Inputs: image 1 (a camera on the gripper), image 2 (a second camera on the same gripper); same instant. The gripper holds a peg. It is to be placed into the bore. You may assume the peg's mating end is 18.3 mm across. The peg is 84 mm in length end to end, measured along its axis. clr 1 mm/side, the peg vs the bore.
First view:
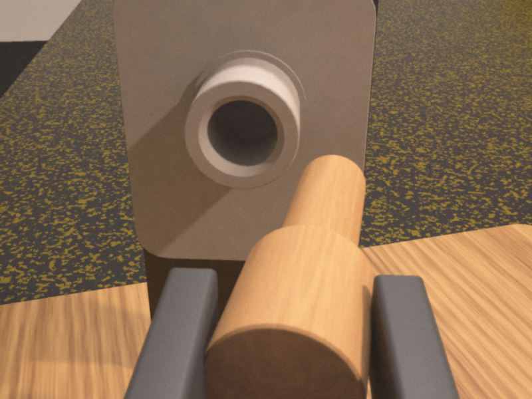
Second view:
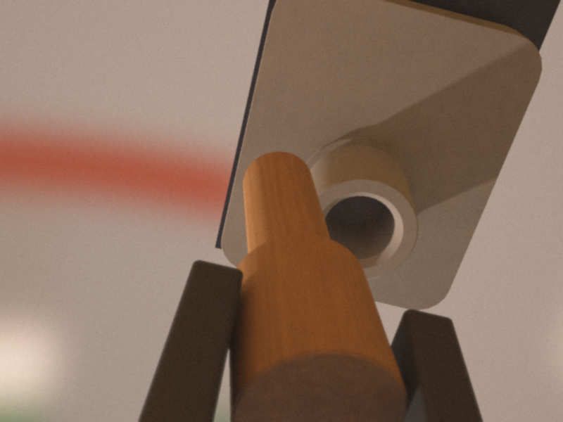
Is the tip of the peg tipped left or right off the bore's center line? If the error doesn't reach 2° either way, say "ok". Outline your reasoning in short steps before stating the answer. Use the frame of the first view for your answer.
Tip at [333, 182]
50 mm back along its center line: [309, 279]
If it were straight, that would be at [344, 283]
The difference has a component of 34.9 px left
At about 4.8 px/mm, that's 34.9 / 4.8 = 7.3 mm
Its back end leans asin(7.3 / 50) = 8° that way, so its tip points right
So: Right

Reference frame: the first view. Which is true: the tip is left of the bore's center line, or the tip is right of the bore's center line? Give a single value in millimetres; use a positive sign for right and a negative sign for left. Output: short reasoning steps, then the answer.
Tip at [333, 182], bore at [241, 137]
Gap along the axis ≈ 4.3 mm
Pushed straight in, it lands at [332, 176]
Its miss has a component of 93.8 px right
Scale that way ≈ 3.5 px/mm
Offset = 93.8 / 3.5 = 26.8 mm
So: +26.8

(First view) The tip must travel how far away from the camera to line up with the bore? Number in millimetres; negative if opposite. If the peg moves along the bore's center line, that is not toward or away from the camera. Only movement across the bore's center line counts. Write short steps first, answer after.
The first view: tip at [333, 182], bore at [241, 137]
The second view: tip at [277, 180], bore at [359, 231]
Let g be the gap along the axis, d the offset away from the first view's camera, and s the offset to the right in the first view
s ≈ 26.8 mm
In the first view it looks 5.6 mm out along the axis: 0.36 g + 0.91 d - 0.2 s = 5.6
In the second view it looks -15.9 mm out along the axis: 0.48 g - 0.8 d - 0.36 s = -15.9
Solving: g = 4.2 mm, d = 10.4 mm
So: -10.4
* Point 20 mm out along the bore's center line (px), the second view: [363, 268]
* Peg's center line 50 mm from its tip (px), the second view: [297, 290]
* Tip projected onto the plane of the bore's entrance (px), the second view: [278, 173]
